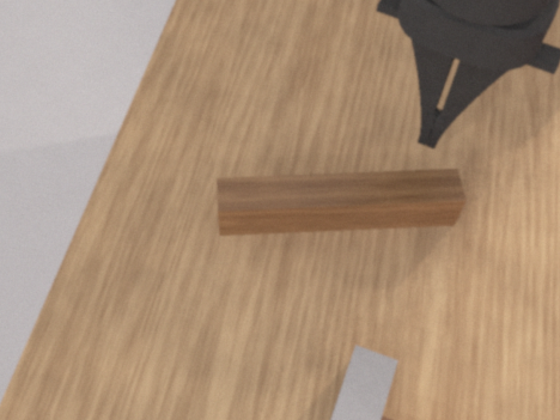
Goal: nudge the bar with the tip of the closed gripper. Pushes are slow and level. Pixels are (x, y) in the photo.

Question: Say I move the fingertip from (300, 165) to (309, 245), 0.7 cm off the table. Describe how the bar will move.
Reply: It slides, and turns counterclockwise by about 35° (seen from above).
